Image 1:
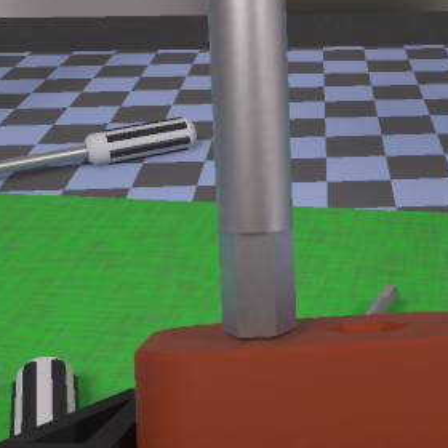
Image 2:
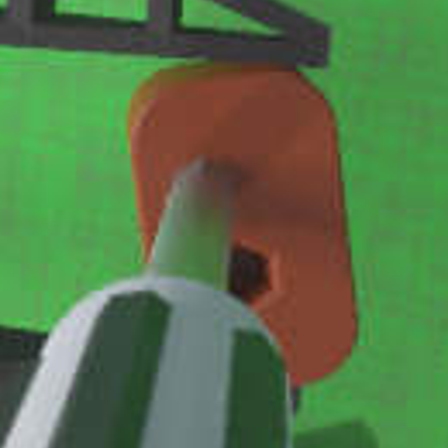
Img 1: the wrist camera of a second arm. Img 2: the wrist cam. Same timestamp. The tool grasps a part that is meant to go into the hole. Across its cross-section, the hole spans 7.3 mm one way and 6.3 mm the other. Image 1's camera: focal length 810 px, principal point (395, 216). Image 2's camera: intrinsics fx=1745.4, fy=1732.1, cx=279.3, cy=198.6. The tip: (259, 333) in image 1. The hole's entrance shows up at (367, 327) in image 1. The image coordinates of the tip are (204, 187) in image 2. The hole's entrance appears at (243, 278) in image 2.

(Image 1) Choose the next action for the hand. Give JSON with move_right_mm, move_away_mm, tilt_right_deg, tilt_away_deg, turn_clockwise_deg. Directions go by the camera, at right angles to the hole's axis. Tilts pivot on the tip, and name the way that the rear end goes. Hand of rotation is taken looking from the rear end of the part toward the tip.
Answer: {"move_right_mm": 10.5, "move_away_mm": 3.8, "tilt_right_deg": 0, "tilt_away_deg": 7, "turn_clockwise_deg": -6}
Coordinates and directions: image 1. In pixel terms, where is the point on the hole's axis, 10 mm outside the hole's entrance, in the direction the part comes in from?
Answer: (363, 227)
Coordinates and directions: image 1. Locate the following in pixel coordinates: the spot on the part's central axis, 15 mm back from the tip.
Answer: (253, 174)
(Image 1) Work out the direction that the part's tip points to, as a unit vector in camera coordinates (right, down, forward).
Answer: [0.02, 0.99, 0.11]
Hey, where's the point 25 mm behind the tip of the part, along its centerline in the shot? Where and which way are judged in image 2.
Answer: (194, 241)
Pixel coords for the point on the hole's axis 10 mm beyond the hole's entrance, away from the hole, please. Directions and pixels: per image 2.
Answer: (253, 302)
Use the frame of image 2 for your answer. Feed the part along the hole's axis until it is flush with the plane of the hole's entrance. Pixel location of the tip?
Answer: (204, 186)
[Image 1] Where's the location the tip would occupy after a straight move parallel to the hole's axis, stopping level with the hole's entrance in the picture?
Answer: (260, 338)
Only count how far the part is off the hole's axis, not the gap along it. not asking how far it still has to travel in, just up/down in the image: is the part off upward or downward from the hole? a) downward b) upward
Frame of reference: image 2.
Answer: b
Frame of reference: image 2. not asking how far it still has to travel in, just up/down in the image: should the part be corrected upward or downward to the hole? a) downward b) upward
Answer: a
